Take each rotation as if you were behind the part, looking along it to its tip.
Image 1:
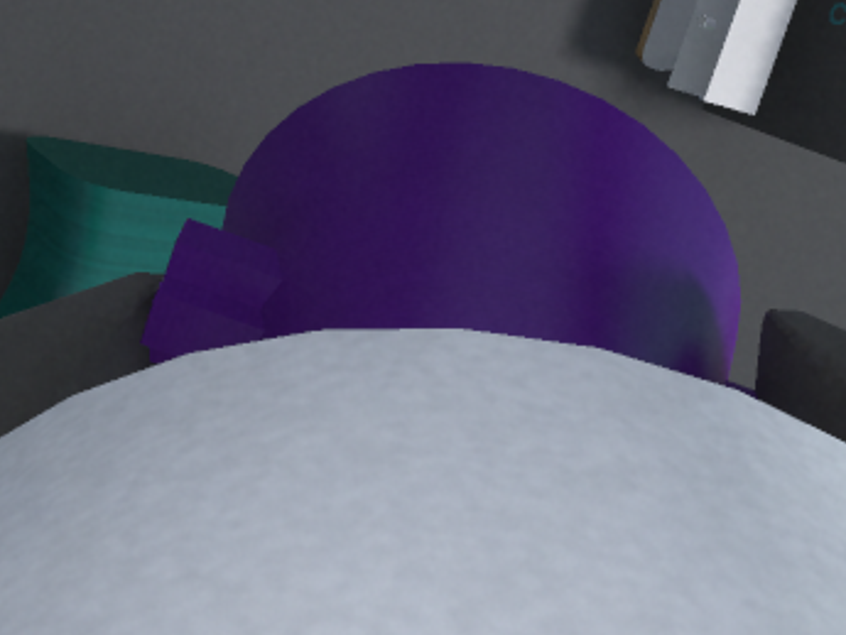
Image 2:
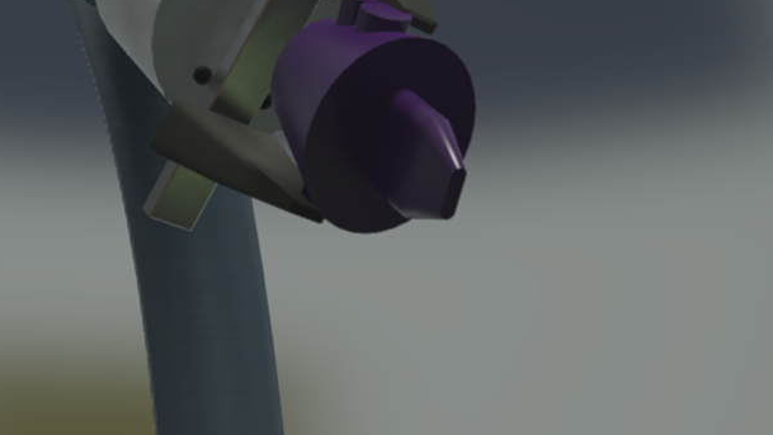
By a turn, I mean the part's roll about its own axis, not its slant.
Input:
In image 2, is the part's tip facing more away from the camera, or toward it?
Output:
toward
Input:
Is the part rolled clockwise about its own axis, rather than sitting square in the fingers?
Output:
yes
